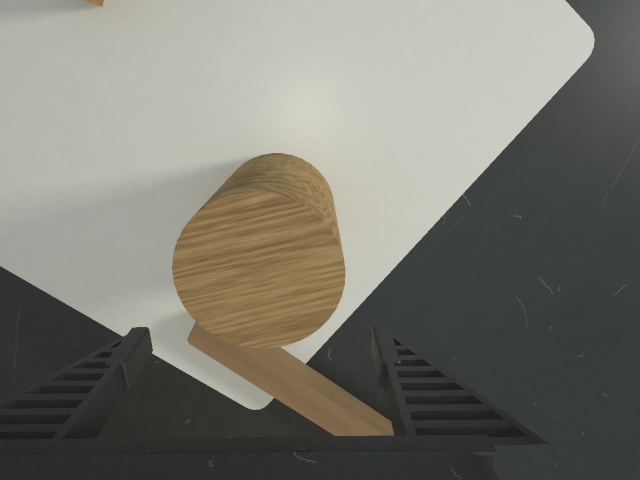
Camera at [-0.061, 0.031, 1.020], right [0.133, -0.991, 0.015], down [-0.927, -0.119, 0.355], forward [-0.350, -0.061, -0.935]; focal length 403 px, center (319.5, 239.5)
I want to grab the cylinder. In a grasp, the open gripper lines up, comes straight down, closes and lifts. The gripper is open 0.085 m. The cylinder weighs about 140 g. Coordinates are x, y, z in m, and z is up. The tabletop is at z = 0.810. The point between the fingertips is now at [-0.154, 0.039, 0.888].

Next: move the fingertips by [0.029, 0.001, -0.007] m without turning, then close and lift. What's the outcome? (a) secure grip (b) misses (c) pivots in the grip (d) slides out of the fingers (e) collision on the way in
a

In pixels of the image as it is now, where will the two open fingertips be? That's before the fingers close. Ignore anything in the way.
[156, 263] and [380, 262]

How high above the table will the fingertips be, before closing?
0.070 m

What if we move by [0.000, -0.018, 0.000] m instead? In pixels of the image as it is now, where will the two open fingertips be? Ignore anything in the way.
[199, 344] and [417, 342]

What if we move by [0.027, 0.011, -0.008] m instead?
[128, 264] and [352, 263]

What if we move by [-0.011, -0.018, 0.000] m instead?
[199, 366] and [412, 365]

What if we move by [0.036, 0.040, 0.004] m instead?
[26, 244] and [277, 243]

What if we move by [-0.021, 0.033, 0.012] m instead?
[49, 396] and [279, 394]

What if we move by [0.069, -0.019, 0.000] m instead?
[208, 168] and [465, 168]
